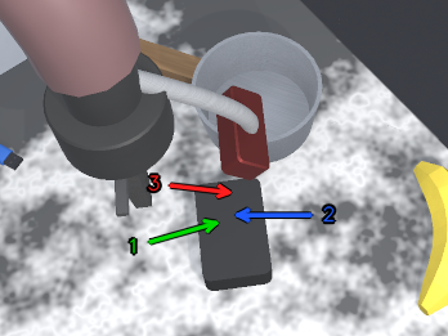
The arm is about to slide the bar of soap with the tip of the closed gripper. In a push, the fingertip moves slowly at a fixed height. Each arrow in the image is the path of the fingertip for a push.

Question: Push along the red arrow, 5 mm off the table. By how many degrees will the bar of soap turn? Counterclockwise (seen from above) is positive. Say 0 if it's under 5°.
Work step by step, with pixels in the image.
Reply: The push goes from [171, 185] to [229, 192].
In the image, it goes mostly right.
The center of mass is at [233, 233].
The push's line passes above the center of mass.
Pushing right, above the center of mass, turns it clockwise.
Answer: -29
